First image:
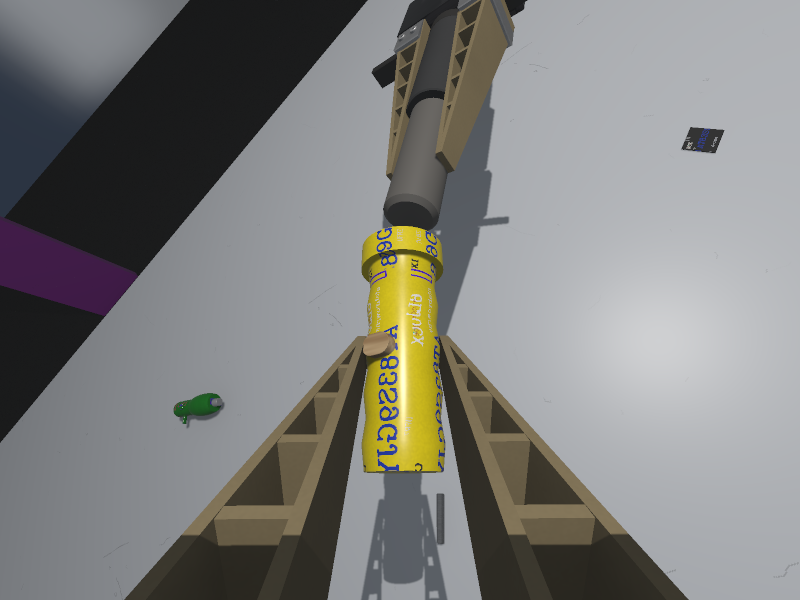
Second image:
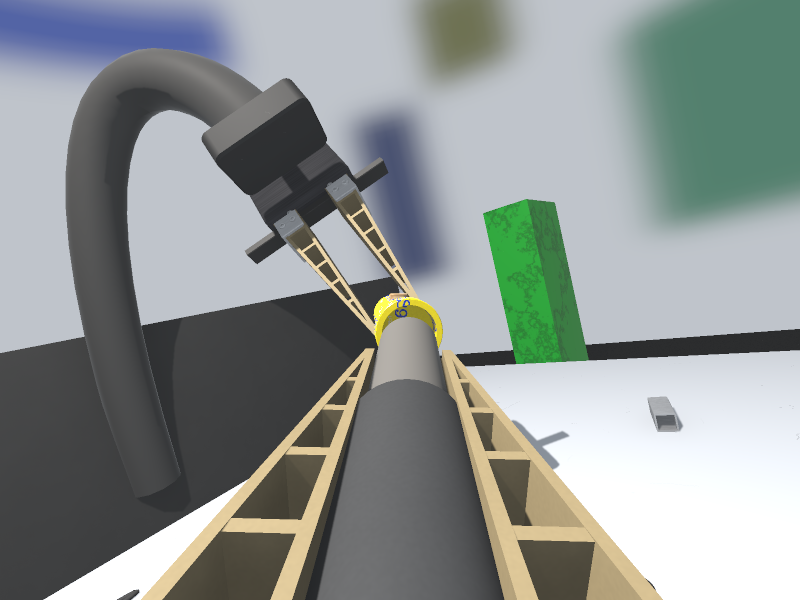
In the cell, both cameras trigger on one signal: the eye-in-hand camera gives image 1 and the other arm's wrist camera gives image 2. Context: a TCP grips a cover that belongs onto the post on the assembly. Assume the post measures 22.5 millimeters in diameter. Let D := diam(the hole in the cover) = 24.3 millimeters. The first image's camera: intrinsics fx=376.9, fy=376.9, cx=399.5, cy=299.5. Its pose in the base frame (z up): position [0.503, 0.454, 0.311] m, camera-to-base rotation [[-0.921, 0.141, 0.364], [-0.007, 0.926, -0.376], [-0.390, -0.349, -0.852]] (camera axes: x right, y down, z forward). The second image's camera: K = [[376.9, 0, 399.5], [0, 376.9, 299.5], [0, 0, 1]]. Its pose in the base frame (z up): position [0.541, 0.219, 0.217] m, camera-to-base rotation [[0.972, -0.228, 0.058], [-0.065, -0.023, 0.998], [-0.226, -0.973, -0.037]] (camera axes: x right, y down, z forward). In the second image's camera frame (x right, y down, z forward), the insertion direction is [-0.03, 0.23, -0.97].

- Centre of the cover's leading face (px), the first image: (402, 249)
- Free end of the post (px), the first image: (409, 218)
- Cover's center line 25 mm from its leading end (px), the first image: (402, 309)
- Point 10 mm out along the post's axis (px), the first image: (404, 238)
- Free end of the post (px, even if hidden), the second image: (408, 342)
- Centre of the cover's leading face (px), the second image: (409, 332)
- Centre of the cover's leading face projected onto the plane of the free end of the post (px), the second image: (409, 344)
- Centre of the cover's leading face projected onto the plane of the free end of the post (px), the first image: (409, 219)
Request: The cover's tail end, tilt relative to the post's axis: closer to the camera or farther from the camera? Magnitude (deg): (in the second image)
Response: 9° farther
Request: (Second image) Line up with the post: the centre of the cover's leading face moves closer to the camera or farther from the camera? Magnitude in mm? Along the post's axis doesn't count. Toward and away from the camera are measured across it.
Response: 0.7 mm closer
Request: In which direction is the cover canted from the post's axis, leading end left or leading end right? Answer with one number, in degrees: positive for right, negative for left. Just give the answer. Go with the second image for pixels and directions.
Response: +8
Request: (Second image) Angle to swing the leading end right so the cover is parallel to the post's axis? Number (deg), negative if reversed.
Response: -8
